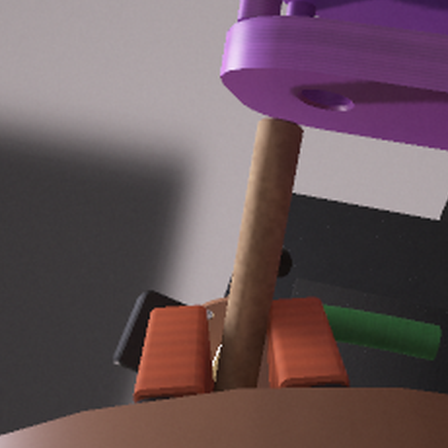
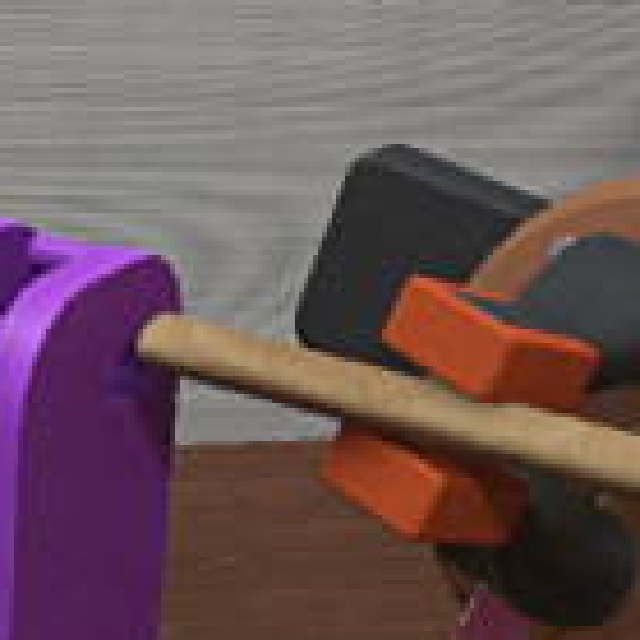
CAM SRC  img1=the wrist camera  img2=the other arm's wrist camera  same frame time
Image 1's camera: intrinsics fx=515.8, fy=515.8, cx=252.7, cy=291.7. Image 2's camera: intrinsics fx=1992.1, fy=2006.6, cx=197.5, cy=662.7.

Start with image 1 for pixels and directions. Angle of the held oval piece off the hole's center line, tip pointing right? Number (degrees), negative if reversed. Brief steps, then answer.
Tip at [281, 124]
30 mm back along its center line: [246, 325]
If it were straight, that would be at [243, 324]
The difference has a component of 2.9 px right
At about 6.49 px/mm, that's 2.9 / 6.49 = 0.4 mm
Its tail end leans asin(0.4 / 30) = 1° that way, so its tip points left
=> -1
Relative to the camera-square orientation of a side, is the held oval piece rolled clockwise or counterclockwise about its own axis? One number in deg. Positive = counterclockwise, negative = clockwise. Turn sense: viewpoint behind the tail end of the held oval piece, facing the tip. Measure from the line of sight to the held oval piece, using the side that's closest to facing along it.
3
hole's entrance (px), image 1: [325, 101]
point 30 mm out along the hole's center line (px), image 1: [282, 309]
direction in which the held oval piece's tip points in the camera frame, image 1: [0.17, -0.97, -0.17]
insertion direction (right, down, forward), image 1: [0.18, -0.97, -0.18]
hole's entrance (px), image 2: [129, 373]
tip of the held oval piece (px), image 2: [155, 340]
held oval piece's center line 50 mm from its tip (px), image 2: [547, 444]
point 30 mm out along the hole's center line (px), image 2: [351, 431]
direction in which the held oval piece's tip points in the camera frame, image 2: [-0.89, -0.29, 0.34]
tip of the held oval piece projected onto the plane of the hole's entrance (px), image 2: [127, 333]
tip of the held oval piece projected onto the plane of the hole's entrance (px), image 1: [286, 96]
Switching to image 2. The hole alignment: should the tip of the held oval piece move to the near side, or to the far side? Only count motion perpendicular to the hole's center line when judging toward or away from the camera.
far side
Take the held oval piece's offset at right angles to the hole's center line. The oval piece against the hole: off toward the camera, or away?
toward the camera
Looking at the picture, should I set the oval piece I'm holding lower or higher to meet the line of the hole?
lower
